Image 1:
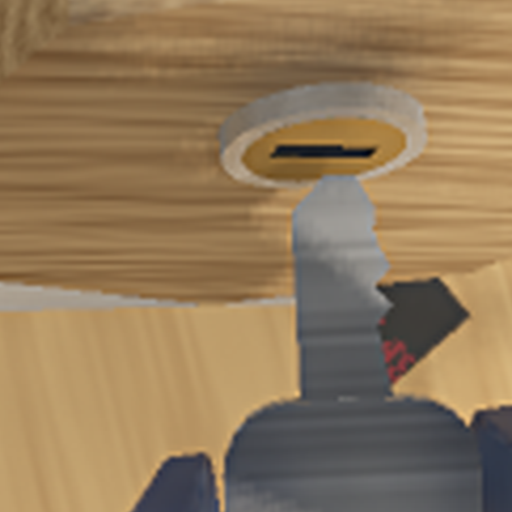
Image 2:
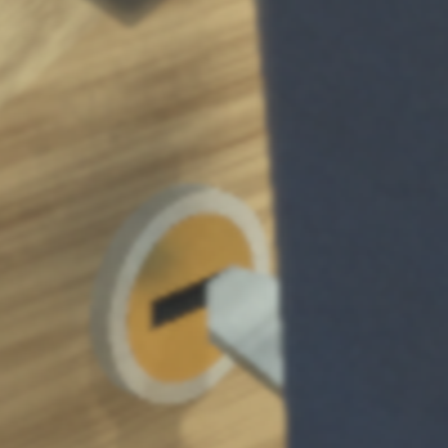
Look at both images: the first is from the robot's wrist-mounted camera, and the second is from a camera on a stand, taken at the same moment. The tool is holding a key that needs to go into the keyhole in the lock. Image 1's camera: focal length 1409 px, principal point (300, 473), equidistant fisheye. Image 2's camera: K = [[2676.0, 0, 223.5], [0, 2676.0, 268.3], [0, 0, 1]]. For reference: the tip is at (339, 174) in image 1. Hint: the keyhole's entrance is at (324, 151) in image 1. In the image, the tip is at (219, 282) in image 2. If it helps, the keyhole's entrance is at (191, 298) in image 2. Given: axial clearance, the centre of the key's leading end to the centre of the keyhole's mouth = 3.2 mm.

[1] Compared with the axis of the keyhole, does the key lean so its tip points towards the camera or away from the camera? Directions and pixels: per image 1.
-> towards
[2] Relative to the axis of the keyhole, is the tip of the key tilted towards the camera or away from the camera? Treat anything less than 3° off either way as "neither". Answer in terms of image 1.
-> towards
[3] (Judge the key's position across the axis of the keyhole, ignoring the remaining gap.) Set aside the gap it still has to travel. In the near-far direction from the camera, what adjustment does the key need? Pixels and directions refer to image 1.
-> Move it farther from the camera.
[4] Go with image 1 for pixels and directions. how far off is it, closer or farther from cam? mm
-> closer, 2 mm
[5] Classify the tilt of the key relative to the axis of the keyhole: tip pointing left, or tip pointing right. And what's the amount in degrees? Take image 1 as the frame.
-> 5° right
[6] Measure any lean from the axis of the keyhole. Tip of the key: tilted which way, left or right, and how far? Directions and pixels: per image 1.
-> 5° to the right
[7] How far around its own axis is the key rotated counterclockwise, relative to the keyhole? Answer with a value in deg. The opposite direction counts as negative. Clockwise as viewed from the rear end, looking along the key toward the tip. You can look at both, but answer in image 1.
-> 20
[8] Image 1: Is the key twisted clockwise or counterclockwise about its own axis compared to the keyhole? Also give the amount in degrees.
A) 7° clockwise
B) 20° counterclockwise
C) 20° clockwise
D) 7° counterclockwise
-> B
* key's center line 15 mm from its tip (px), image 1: (347, 351)
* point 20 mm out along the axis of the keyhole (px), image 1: (352, 375)
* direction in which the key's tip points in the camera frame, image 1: [-0.05, -0.98, -0.20]
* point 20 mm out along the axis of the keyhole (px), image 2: (374, 372)
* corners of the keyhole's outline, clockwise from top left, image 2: (149, 300), (231, 266), (232, 296), (150, 331)
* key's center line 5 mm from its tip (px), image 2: (264, 317)
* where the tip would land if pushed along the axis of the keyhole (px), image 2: (192, 271)
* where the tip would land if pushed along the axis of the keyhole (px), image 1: (335, 140)
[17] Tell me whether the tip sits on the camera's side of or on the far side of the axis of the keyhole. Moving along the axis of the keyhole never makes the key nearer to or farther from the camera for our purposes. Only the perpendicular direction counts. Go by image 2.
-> camera's side
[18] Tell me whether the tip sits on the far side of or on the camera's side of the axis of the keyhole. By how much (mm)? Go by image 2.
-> 1 mm to the camera's side
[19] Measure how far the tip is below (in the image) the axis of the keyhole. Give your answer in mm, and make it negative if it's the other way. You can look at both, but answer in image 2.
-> -2
